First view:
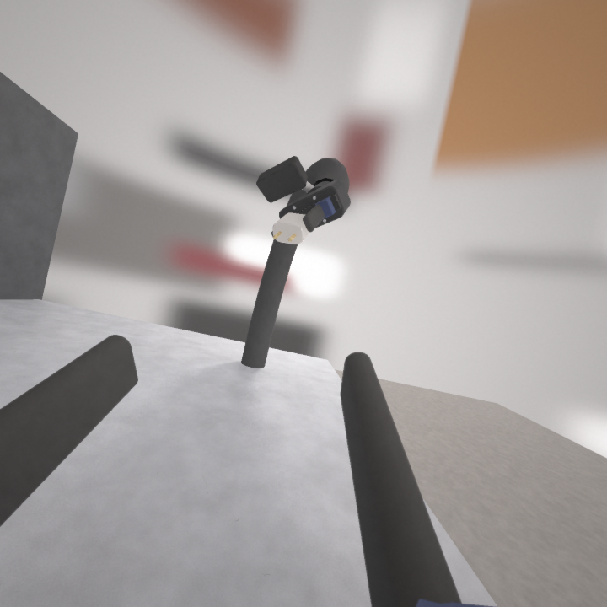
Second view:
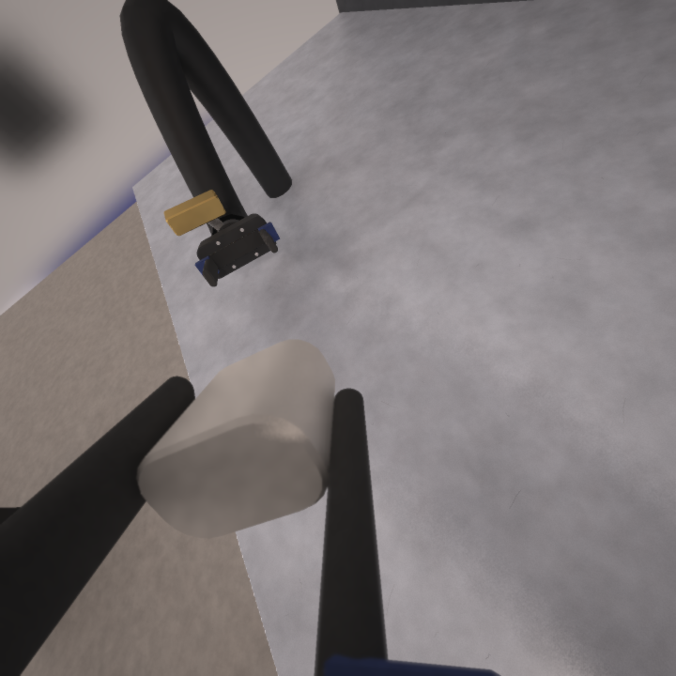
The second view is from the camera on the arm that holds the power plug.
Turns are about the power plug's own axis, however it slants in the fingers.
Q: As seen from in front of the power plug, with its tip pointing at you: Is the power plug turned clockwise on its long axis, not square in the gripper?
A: yes
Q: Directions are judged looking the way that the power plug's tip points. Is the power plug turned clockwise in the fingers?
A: no
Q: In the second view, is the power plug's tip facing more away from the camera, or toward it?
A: away
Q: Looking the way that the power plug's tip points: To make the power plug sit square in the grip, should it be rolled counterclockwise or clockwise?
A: clockwise
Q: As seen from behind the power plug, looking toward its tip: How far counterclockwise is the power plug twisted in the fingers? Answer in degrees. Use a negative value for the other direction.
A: 29
